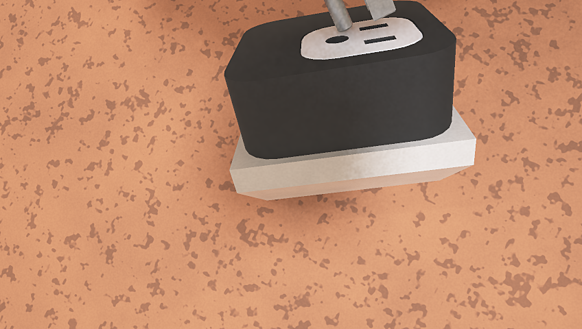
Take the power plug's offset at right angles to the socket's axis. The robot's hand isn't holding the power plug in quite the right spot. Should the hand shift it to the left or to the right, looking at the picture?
It should shift it to the left.
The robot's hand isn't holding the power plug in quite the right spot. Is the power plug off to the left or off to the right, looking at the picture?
It's off to the right.
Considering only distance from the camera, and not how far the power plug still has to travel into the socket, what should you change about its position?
Move it closer to the camera
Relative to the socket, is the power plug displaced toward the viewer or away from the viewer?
Away from the viewer
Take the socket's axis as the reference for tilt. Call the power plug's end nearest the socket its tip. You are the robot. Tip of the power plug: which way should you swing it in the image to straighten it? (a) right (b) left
b
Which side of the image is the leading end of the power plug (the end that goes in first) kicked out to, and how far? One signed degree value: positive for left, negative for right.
-18°
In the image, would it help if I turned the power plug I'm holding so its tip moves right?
No
